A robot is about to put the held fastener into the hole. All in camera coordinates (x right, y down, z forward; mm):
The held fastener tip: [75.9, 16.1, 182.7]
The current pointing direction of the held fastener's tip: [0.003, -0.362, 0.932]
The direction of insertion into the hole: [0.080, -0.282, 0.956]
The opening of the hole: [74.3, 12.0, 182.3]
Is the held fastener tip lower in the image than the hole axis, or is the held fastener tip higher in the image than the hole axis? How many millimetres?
lower, 4 mm
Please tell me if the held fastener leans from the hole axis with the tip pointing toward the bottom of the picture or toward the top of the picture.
up
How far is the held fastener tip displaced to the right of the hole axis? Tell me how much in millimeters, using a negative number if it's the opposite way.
+2
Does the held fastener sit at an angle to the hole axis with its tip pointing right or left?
left
